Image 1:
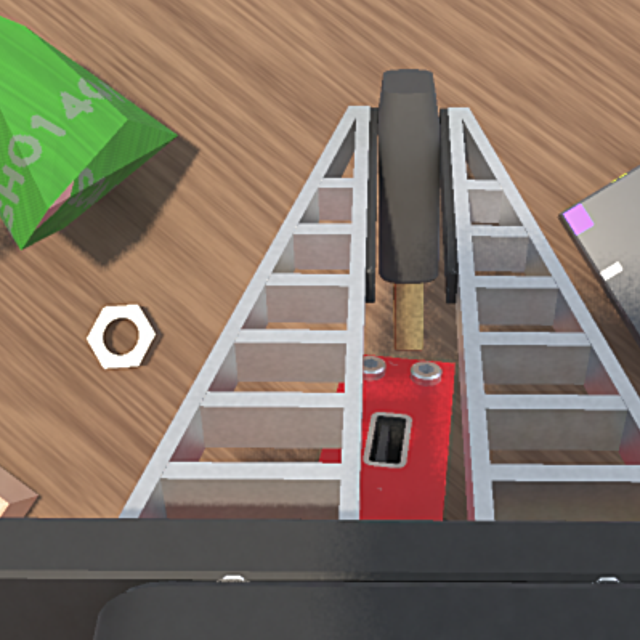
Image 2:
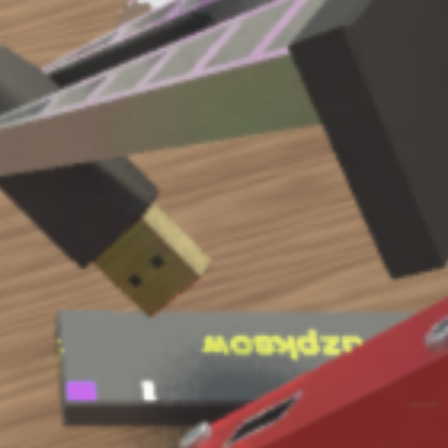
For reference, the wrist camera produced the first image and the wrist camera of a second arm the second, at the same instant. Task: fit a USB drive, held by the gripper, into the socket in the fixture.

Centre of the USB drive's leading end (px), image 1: (407, 332)
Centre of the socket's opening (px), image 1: (388, 439)
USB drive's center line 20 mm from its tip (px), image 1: (408, 215)
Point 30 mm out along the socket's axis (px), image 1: (397, 278)
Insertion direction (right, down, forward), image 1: [-0.06, 0.95, 0.30]
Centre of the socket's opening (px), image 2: (261, 420)
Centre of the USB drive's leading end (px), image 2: (180, 291)
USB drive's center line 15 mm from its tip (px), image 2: (106, 216)
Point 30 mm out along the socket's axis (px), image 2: (126, 266)
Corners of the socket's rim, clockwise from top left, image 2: (242, 424), (298, 395), (281, 416), (226, 445)
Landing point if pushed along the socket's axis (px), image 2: (280, 405)
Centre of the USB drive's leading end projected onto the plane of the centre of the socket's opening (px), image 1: (400, 450)
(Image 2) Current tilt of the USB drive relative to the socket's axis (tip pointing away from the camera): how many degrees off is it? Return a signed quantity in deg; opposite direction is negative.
1
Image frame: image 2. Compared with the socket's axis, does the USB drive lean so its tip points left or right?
Right
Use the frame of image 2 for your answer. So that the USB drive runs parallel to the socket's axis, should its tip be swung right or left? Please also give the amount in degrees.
4° left
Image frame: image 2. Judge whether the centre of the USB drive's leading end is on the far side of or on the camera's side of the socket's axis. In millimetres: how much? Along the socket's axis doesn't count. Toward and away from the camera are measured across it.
0.3 mm to the camera's side
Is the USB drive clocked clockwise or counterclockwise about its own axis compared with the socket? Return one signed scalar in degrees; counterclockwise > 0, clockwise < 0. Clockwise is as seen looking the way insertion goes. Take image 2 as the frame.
6
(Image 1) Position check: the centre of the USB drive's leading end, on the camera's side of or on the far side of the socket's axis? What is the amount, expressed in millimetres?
2.7 mm to the camera's side
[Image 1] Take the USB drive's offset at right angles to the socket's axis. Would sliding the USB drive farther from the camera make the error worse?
No
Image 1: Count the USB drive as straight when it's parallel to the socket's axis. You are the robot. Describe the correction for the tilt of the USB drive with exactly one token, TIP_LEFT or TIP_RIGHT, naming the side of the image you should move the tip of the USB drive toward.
TIP_LEFT
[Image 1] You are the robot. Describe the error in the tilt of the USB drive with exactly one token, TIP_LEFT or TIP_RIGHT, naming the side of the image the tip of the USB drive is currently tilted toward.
TIP_RIGHT
